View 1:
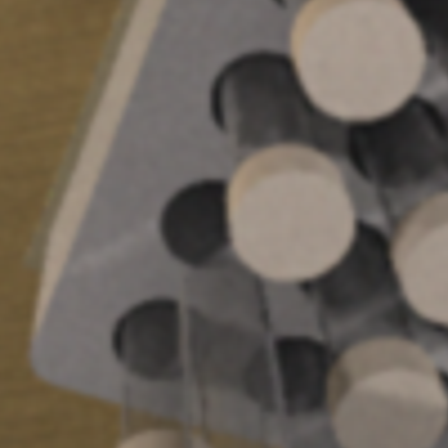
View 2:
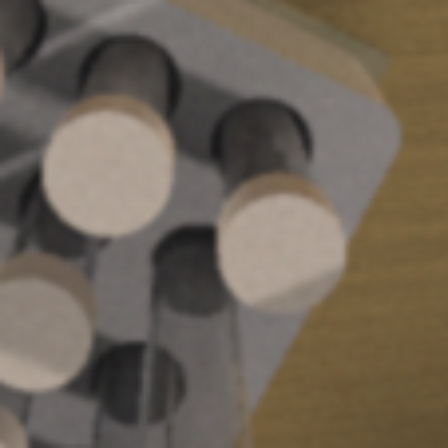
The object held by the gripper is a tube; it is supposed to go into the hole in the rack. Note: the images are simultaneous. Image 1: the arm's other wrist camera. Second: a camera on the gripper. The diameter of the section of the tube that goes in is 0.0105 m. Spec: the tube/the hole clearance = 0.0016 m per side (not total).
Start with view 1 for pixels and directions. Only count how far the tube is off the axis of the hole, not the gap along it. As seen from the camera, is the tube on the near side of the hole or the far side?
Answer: far

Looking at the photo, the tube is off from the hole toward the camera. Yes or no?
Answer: No

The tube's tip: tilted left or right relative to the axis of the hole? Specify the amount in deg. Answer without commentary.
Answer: 0.0°
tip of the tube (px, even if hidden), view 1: [221, 291]
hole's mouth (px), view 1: [211, 225]
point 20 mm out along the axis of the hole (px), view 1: [218, 292]
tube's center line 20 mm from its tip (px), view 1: [230, 371]
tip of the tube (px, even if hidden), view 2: [194, 282]
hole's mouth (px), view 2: [197, 270]
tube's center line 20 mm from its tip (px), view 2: [194, 350]
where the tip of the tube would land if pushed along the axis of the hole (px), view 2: [194, 246]
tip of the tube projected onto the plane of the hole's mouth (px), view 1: [216, 248]
